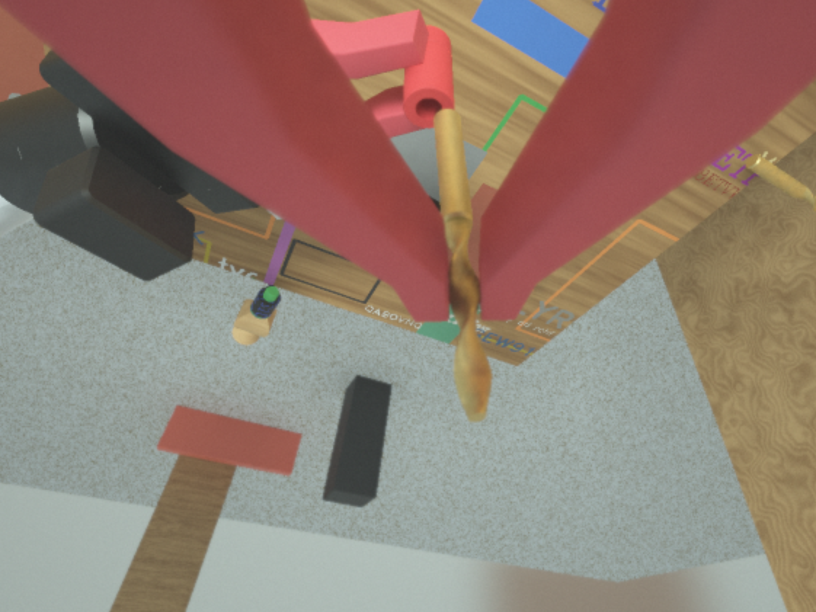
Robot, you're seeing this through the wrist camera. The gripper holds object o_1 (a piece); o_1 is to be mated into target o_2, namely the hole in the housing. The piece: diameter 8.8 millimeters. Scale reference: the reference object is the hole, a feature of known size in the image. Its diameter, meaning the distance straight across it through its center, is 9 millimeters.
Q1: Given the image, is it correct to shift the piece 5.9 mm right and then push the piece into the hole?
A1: No. That move goes the wrong way. Tilt the piece's tail end 2° left, pivoting on its leading end. Move the piece 5.9 mm left. Then guide it straight in.

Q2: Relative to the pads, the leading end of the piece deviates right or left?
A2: left
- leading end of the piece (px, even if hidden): (446, 118)
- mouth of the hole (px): (428, 109)
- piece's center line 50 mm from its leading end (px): (459, 243)
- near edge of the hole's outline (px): (428, 97)
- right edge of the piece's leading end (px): (457, 117)
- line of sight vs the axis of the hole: 39°
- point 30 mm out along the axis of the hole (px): (429, 176)
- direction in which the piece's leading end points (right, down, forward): [-0.08, -0.85, 0.52]
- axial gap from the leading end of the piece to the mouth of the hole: 4.5 mm
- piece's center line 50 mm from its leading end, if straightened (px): (451, 243)
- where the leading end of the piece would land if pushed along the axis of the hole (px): (446, 108)
